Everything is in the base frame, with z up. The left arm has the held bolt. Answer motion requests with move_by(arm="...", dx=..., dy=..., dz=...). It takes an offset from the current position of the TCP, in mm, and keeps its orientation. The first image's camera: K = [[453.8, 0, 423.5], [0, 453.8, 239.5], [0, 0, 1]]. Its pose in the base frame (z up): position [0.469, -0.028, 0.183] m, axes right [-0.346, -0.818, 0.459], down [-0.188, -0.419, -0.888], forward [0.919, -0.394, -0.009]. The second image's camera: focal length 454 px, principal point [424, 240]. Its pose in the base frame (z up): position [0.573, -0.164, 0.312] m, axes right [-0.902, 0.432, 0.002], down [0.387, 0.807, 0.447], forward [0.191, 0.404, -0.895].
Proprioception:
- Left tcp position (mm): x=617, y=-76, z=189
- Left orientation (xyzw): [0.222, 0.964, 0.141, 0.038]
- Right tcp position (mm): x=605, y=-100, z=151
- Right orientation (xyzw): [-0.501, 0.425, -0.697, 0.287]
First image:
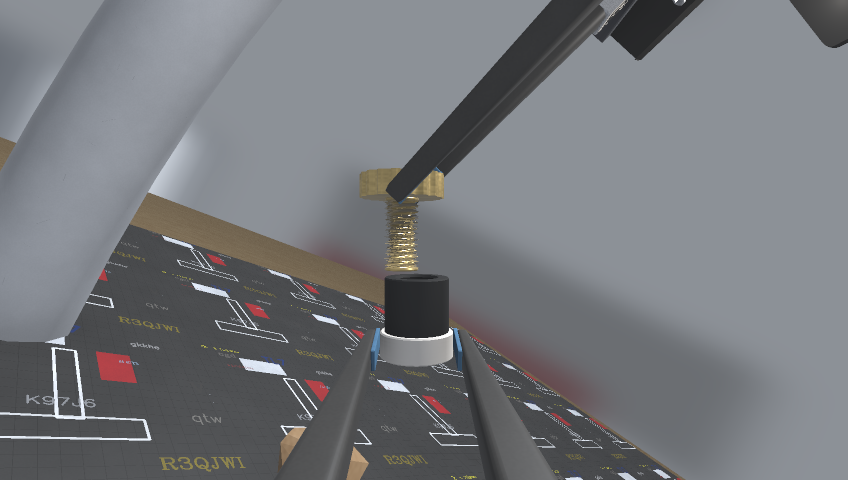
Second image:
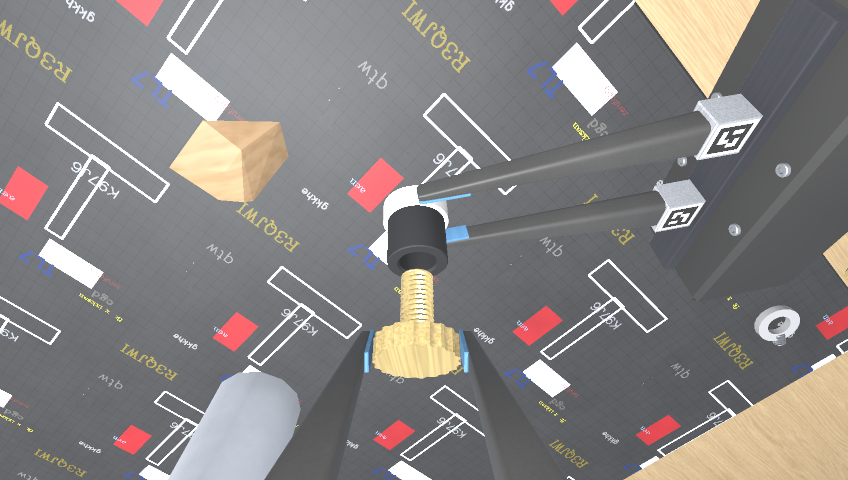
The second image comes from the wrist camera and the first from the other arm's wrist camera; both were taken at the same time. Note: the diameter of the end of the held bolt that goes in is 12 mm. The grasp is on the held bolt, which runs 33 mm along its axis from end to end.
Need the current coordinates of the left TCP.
x=617, y=-76, z=189
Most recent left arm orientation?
[0.222, 0.964, 0.141, 0.038]
